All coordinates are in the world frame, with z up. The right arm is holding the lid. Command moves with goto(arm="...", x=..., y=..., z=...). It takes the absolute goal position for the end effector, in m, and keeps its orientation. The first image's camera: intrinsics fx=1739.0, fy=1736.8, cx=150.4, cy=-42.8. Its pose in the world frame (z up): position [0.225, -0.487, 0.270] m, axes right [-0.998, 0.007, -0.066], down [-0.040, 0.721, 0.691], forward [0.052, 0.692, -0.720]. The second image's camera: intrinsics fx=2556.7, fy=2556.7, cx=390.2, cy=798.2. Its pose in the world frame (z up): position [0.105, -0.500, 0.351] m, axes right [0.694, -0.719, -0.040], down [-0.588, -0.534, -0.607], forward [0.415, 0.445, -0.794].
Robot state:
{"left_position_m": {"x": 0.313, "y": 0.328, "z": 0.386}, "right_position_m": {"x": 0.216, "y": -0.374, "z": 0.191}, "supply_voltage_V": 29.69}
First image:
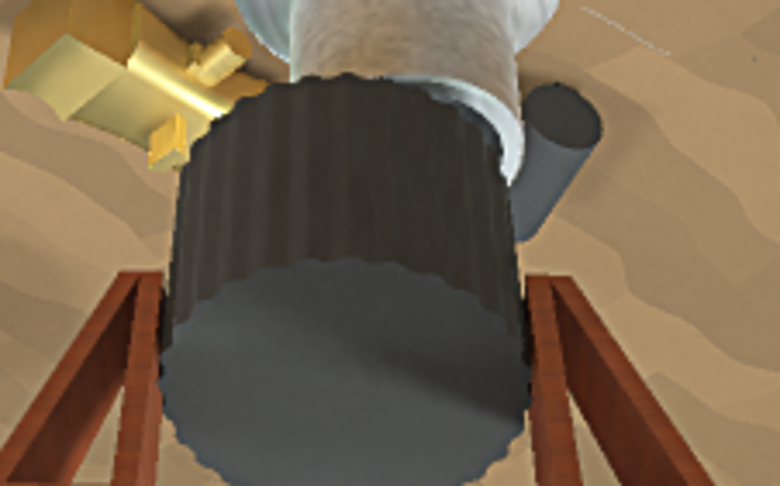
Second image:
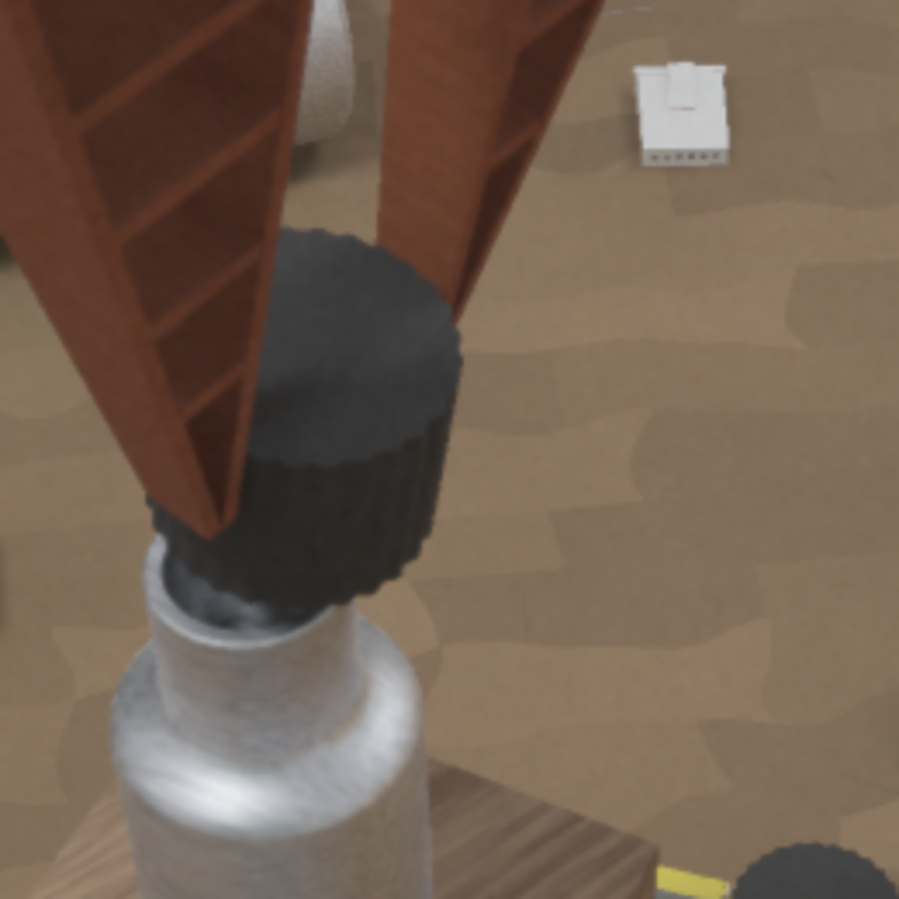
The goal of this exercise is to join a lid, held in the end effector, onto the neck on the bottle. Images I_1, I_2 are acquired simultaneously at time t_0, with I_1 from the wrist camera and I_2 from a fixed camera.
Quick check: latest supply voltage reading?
29.69 V
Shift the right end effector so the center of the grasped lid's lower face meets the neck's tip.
goto(arm="right", x=0.210, y=-0.373, z=0.185)
